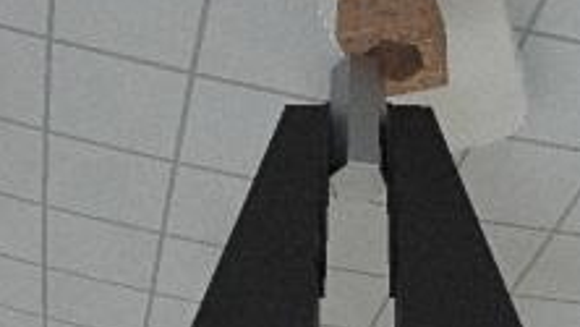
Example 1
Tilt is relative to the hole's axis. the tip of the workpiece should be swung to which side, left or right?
right
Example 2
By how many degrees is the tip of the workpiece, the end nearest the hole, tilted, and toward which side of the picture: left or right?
2° to the left
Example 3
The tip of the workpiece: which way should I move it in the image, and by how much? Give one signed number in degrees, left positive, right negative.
-2°
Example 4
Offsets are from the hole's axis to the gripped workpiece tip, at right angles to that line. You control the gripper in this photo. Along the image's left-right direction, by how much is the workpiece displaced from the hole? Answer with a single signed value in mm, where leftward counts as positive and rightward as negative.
+6 mm
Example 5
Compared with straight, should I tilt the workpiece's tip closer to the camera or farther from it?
Closer to the camera.
